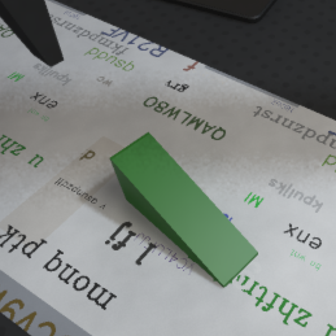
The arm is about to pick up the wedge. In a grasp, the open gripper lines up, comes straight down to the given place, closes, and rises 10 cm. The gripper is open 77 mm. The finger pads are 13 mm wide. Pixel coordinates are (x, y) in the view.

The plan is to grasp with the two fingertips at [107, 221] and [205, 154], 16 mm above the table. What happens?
It's held firmly, and lifts cleanly.
